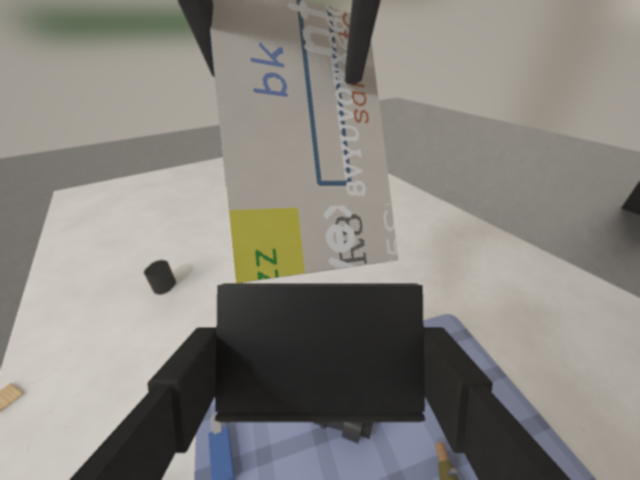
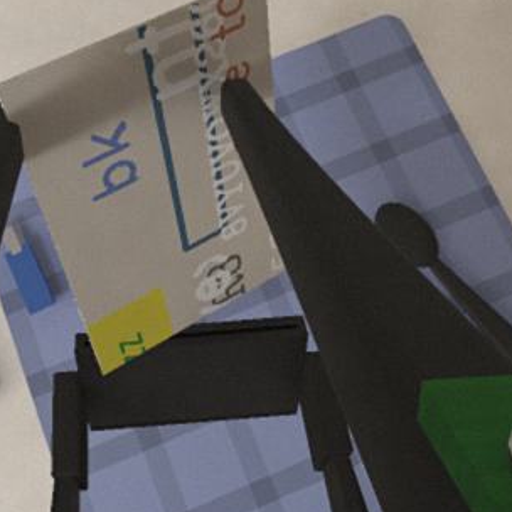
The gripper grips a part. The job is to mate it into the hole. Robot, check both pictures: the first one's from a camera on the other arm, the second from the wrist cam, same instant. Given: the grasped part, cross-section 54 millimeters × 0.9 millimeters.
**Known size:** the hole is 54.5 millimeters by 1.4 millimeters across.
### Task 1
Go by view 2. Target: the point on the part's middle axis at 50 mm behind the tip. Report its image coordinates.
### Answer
(168, 174)

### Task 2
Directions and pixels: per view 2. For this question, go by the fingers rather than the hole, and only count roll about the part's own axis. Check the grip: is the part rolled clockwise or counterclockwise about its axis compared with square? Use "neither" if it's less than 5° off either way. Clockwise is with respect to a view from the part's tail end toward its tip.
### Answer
counterclockwise

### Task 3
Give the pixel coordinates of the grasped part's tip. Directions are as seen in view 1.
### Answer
(327, 270)

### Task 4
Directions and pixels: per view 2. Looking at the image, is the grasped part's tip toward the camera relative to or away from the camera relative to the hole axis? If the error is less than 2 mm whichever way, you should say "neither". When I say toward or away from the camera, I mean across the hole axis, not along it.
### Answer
neither

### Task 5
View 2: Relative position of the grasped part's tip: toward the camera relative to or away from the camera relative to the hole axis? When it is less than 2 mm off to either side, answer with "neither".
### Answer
neither

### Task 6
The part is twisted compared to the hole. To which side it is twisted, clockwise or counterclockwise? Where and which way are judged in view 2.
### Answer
Counterclockwise

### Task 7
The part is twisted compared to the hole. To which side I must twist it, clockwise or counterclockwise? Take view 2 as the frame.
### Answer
Clockwise

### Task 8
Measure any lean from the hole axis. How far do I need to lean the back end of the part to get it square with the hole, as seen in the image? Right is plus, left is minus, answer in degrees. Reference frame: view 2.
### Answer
6°

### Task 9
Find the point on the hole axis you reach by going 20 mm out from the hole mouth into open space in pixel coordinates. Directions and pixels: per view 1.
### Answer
(320, 217)

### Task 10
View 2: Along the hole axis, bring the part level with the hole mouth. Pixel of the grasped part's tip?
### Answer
(198, 328)

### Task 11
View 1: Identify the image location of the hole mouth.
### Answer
(320, 284)

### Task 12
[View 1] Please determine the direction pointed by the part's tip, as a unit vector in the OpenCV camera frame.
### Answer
[0.11, 0.99, -0.04]

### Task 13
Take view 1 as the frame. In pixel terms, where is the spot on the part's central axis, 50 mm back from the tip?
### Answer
(309, 109)

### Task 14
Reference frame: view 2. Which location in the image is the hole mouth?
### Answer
(190, 334)

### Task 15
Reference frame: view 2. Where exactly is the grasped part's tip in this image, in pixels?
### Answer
(197, 319)

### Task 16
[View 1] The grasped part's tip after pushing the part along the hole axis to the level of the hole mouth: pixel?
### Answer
(327, 283)

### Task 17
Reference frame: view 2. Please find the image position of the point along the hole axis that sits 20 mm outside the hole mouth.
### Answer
(188, 283)

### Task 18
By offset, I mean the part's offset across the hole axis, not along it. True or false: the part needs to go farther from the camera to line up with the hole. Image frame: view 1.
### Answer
False

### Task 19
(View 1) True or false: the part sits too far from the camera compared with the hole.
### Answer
True
